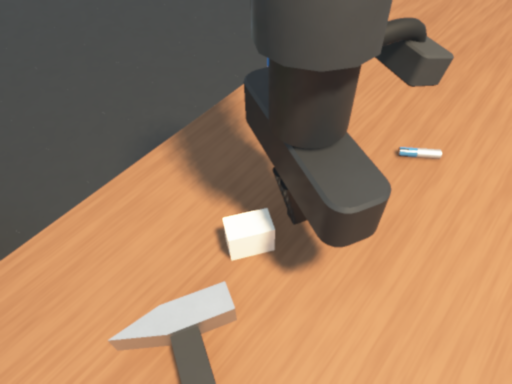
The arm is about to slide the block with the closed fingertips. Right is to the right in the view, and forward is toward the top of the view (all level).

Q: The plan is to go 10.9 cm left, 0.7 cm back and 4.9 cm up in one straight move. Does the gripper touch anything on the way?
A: Yes.
